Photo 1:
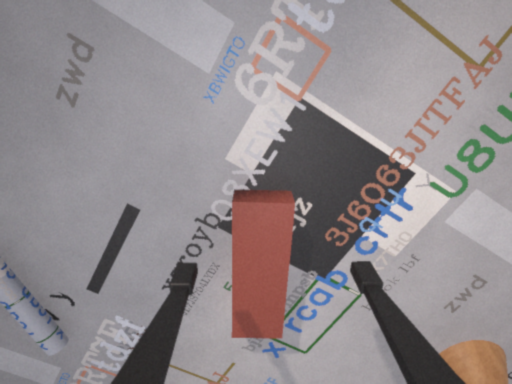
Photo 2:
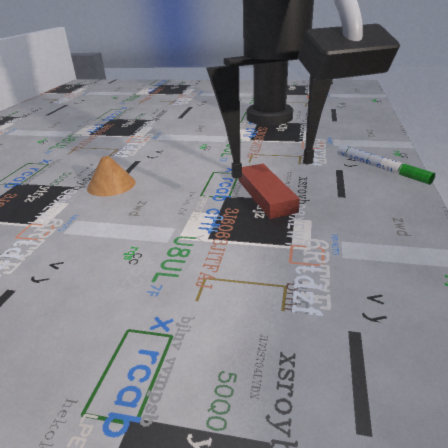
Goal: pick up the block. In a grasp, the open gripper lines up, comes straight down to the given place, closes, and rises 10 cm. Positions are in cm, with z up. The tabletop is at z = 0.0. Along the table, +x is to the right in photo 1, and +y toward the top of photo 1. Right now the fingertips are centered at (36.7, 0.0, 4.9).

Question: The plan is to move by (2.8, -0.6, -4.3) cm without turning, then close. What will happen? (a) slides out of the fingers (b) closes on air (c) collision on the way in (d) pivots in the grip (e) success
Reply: c

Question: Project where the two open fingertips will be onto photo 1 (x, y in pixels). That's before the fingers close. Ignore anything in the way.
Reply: (252, 232) and (371, 232)

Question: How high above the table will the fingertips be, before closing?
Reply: 0.6 cm

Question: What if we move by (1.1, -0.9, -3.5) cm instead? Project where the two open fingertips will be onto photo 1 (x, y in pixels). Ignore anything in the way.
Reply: (226, 244) and (348, 243)

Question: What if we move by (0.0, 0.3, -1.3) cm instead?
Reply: (202, 249) and (344, 248)

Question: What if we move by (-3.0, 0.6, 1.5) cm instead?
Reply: (123, 277) and (295, 276)
